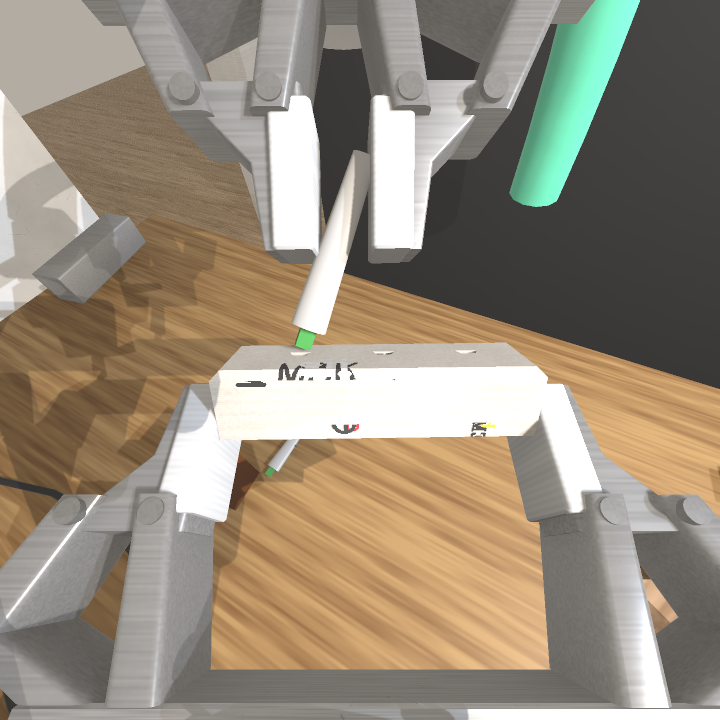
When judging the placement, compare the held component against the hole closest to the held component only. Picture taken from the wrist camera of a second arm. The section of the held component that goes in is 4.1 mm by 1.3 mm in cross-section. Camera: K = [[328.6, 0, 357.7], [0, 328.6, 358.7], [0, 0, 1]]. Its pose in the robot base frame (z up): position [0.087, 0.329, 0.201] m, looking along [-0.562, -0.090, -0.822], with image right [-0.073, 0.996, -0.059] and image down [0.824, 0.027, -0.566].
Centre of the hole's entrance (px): (300, 353)
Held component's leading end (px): (302, 347)
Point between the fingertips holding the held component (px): (344, 256)
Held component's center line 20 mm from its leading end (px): (329, 264)
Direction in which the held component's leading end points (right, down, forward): [-0.34, 0.90, 0.27]
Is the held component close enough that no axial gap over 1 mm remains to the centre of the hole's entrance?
Yes
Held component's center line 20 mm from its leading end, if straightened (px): (295, 259)
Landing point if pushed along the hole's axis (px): (302, 351)
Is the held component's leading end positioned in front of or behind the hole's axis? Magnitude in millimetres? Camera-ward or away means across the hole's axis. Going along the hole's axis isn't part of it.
1.9 mm behind
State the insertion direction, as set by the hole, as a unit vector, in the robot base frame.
[0.55, 0.00, -0.83]
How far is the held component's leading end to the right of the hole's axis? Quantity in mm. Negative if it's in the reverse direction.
0.5
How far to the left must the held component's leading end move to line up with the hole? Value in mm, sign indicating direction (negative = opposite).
0.5
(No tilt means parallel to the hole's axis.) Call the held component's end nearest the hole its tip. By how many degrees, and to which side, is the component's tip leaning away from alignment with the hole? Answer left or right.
21 degrees, left
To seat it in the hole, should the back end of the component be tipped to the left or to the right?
left
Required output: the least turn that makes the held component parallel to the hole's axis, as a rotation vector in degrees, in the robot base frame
[17, 7, 11]
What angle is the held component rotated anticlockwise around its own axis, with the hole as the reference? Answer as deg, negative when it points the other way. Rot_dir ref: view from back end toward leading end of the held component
-7
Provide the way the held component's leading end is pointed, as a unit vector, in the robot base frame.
[0.62, -0.34, -0.71]
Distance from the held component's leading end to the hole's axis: 1.9 mm
